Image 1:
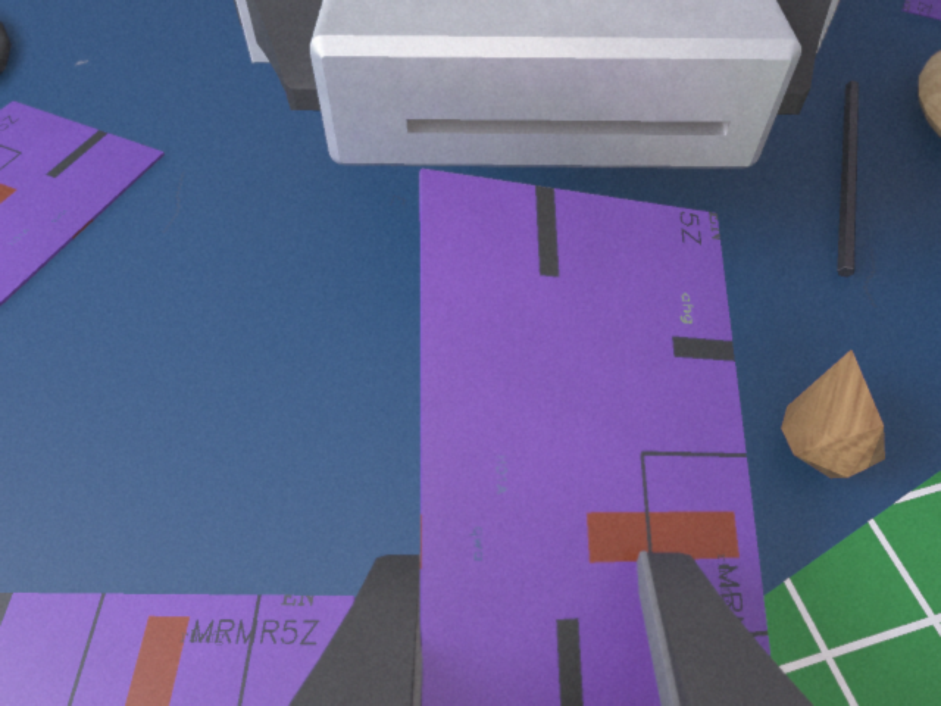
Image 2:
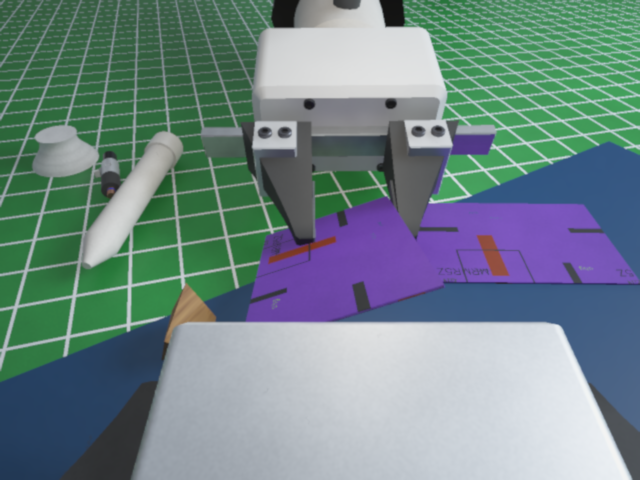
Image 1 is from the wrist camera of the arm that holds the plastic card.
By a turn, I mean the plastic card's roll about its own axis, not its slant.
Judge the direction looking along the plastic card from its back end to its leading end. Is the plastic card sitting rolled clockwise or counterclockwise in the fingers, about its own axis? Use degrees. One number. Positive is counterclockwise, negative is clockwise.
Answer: -18
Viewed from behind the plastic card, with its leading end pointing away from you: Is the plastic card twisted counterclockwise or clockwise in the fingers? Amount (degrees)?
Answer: clockwise, 18 degrees
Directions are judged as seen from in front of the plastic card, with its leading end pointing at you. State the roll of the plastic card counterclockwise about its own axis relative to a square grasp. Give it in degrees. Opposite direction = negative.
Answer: 18
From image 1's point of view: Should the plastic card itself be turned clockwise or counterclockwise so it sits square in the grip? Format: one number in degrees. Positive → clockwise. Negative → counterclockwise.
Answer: -18
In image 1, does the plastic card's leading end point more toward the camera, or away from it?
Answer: away
